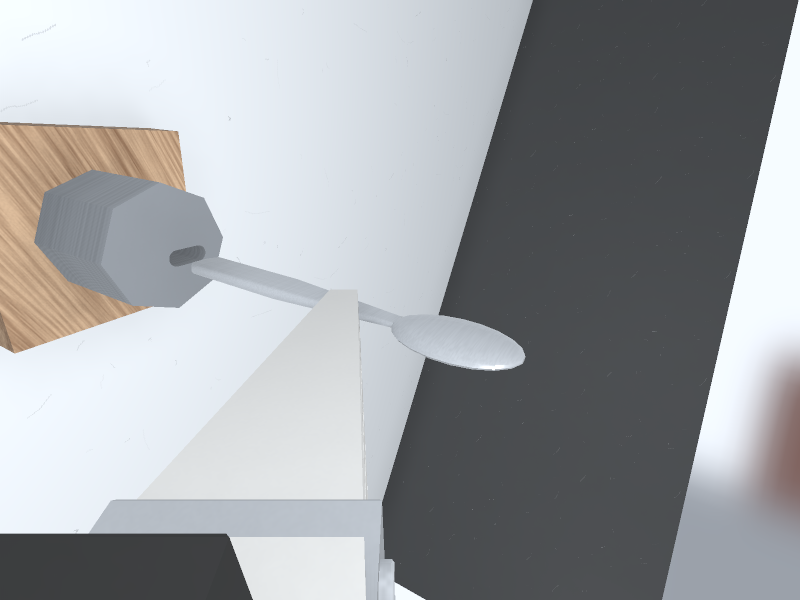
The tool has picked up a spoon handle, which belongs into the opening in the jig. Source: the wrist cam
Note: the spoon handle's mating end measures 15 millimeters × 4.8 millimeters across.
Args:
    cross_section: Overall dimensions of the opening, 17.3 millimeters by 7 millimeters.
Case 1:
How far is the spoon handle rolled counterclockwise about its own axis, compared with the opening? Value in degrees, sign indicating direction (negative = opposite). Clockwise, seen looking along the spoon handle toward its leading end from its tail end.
0

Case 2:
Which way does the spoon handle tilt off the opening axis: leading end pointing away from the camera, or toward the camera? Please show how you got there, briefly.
Leading end at (201, 263)
50 mm back along its center line: (290, 290)
If it were straight, that would be at (294, 290)
The difference has a component of 3.8 px toward the camera
At about 1.7 px/mm, that's 3.8 / 1.7 = 2.2 mm
Its tail end leans asin(2.2 / 50) = 3° that way, so its leading end points away from the camera
Answer: Away

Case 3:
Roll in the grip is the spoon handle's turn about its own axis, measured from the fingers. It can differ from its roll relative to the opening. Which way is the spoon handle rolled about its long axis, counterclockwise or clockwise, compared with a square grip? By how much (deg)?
Clockwise, 8°

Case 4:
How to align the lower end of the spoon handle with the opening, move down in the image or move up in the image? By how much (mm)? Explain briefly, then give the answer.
Leading end at (201, 263), opening at (188, 255)
Gap along the axis ≈ 7.6 mm
Pushed straight in, it lands at (188, 259)
Its miss has a component of 3.8 px down in the image
Scale that way ≈ 2.33 px/mm
Offset = 3.8 / 2.33 = 1.6 mm
Answer: Up, 1.6 mm

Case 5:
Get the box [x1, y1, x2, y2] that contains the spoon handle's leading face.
[191, 258, 210, 268]

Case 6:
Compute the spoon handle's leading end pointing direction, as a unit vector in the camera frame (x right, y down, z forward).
[-0.87, -0.24, 0.42]

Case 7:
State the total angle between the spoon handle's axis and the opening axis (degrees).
3°
